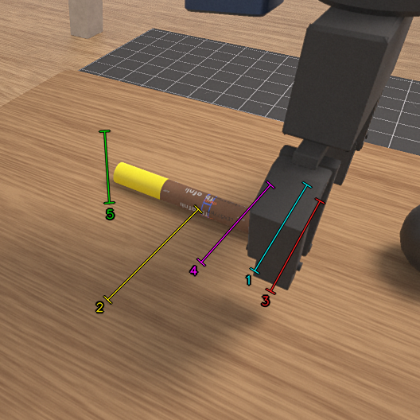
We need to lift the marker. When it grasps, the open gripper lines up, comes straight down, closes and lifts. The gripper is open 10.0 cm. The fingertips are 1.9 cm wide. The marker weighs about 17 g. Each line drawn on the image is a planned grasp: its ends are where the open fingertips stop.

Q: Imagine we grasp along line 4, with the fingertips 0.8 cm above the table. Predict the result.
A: It's held firmly, and lifts cleanly.
